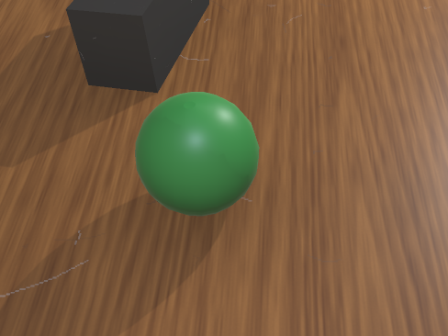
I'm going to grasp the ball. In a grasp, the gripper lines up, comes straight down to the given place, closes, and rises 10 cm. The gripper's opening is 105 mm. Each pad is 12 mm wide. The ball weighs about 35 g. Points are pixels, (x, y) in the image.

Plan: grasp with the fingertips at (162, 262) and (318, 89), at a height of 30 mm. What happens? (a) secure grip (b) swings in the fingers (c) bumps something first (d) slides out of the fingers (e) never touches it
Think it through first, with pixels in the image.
Way in: clear.
The fingers overlap it by 8 mm from their tips.
They meet a corner or a slope.
That's too steep for friction to hold.
Answer: d
